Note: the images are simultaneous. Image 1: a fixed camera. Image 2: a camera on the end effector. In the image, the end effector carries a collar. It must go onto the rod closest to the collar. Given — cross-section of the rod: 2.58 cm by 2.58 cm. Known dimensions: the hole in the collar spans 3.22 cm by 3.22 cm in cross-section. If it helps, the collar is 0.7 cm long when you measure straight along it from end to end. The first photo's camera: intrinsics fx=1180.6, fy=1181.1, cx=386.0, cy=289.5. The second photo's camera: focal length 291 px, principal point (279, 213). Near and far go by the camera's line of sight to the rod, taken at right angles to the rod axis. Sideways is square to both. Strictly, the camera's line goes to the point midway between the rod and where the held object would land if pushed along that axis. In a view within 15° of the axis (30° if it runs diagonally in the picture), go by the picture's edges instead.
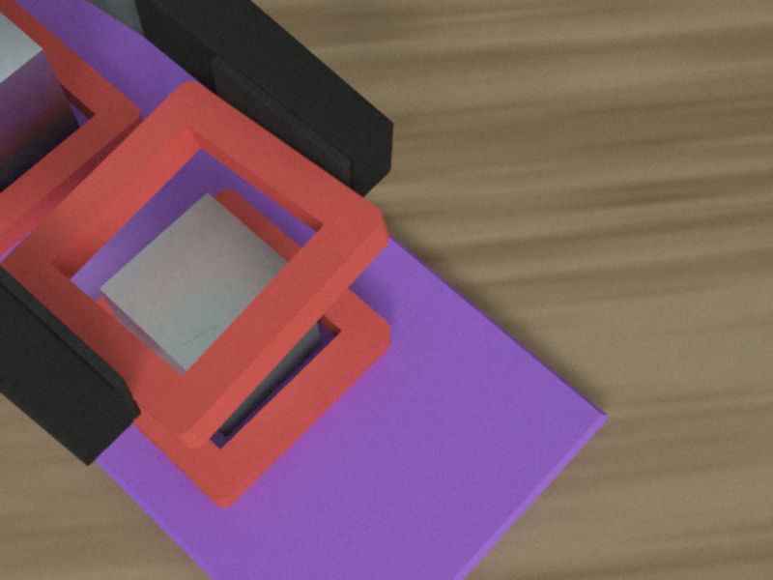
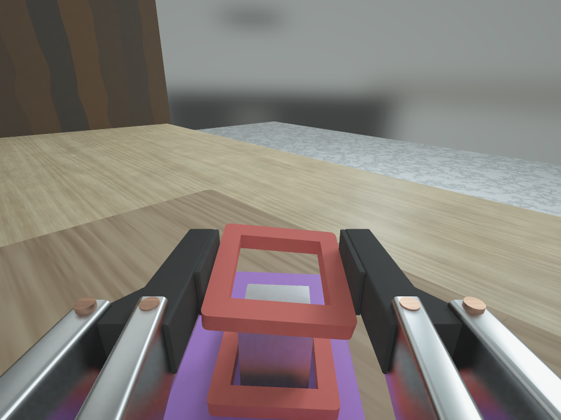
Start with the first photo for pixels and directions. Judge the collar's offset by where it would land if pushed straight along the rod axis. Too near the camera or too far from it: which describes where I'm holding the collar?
Too near the camera.

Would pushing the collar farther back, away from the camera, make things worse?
No

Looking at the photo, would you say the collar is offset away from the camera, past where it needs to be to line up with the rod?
No

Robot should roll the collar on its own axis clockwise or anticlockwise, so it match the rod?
clockwise

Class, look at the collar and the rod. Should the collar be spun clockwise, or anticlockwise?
clockwise

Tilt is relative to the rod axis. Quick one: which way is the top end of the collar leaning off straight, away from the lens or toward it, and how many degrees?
Away from the lens, 5.4°

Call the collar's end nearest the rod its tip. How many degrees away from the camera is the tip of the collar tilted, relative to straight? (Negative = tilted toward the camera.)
-5.4°

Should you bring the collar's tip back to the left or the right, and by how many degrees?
The left, 7.7°
